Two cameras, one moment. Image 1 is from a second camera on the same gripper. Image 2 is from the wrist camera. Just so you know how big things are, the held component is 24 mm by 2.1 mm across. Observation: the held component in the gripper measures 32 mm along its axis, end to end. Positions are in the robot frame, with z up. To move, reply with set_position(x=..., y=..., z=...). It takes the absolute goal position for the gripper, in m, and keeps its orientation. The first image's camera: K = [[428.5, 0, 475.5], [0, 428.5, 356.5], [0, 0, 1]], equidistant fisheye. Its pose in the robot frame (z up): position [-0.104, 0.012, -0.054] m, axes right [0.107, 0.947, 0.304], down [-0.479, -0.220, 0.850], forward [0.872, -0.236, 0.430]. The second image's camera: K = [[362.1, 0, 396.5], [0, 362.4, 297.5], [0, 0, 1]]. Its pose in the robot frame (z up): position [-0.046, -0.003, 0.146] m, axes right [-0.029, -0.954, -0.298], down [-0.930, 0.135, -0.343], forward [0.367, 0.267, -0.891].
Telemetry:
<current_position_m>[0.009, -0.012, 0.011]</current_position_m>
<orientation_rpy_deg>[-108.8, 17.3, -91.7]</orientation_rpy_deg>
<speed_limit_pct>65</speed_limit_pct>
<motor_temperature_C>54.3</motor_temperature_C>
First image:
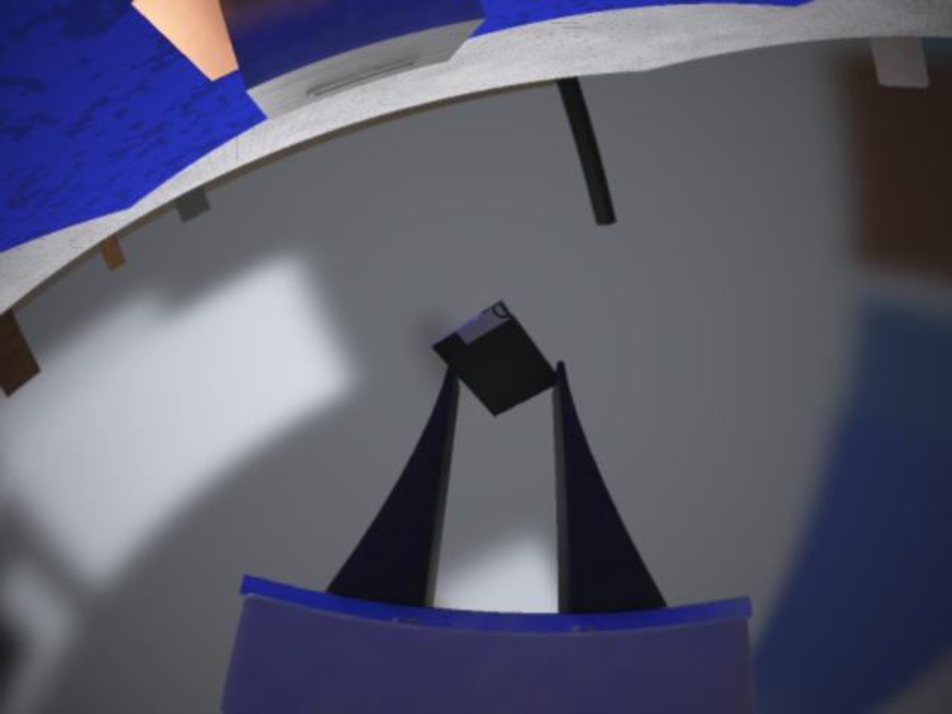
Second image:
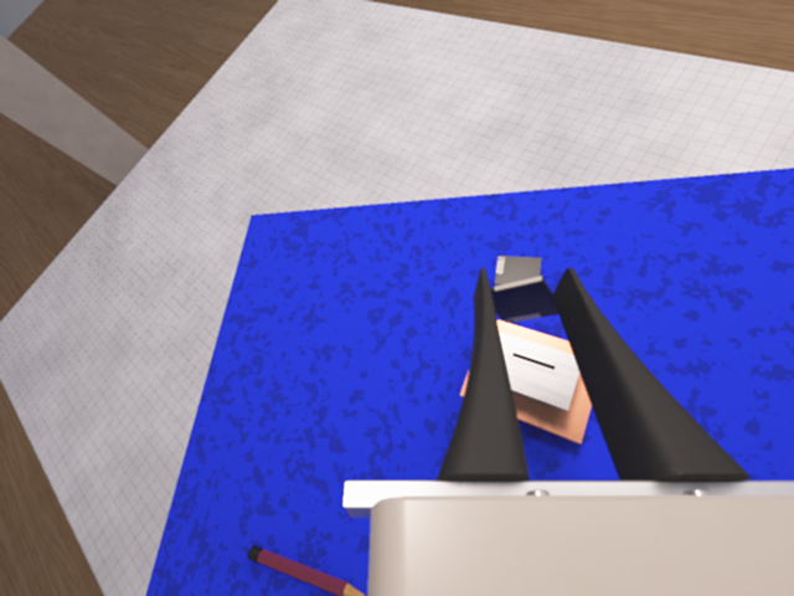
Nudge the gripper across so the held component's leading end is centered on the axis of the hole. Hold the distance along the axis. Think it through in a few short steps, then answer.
Now at [0.009, -0.012, 0.011]
Move by [-0.006, -0.001, 0.000]
x: 0.009 - 0.006 = 0.003
y: -0.012 - 0.001 = -0.013
z: 0.011 + 0.000 = 0.011
Final answer: set_position(x=0.003, y=-0.013, z=0.011)
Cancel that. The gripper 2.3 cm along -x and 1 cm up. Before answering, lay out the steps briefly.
Now at [0.009, -0.012, 0.011]
Move by [-0.023, 0.000, 0.010]
x: 0.009 - 0.023 = -0.014
y: -0.012 + 0.000 = -0.012
z: 0.011 + 0.010 = 0.021
Final answer: set_position(x=-0.014, y=-0.012, z=0.021)
